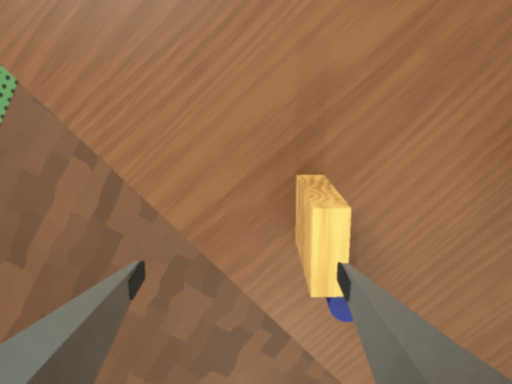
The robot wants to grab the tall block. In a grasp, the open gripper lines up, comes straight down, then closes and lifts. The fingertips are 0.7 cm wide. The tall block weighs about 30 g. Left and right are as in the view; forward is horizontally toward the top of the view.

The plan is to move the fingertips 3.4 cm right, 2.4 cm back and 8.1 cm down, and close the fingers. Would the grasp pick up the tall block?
Yes

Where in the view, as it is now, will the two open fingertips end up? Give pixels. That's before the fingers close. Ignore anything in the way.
(245, 244) and (364, 245)

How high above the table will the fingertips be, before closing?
2.5 cm

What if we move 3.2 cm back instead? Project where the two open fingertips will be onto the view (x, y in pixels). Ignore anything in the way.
(151, 348) and (332, 349)

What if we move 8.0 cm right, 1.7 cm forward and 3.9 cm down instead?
(348, 193) and (501, 195)

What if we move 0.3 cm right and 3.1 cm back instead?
(159, 344) and (340, 346)
